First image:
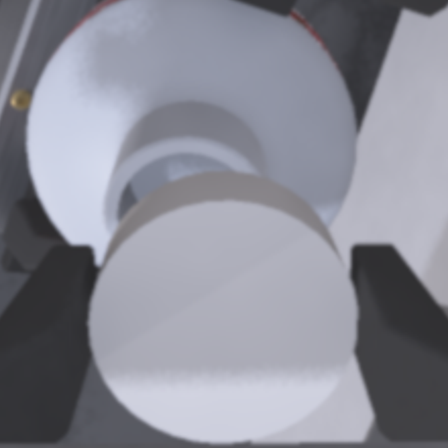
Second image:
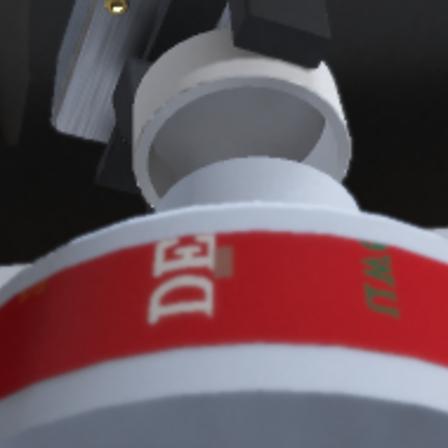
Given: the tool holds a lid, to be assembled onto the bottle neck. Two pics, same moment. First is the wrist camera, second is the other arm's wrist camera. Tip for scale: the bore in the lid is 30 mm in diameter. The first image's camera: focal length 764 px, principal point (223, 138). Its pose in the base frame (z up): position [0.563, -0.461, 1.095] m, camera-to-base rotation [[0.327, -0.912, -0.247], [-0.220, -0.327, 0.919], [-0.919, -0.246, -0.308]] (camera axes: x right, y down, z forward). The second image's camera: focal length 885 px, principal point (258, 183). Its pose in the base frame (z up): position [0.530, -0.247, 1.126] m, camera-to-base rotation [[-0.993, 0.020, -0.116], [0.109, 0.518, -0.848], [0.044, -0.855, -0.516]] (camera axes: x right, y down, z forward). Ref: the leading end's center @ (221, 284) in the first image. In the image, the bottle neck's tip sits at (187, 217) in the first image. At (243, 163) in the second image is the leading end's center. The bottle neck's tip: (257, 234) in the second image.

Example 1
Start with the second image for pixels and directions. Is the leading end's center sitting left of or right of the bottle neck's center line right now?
left

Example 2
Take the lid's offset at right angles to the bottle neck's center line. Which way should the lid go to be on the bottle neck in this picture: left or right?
right

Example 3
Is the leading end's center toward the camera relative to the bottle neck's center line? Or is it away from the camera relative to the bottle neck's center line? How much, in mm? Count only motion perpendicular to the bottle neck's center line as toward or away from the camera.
away, 5.3 mm

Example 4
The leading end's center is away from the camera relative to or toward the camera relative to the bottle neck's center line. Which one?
away
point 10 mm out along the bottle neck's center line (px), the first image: (184, 246)
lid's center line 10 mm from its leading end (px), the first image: (223, 318)
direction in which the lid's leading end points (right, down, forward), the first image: [-0.03, -0.26, 0.96]
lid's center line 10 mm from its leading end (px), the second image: (237, 123)
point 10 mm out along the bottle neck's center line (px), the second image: (256, 184)
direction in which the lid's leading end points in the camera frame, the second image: [0.11, 0.68, -0.73]
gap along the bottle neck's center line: 20.7 mm
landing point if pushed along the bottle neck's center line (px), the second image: (242, 260)
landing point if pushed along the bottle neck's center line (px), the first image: (220, 218)

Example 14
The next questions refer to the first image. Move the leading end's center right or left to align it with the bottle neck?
left
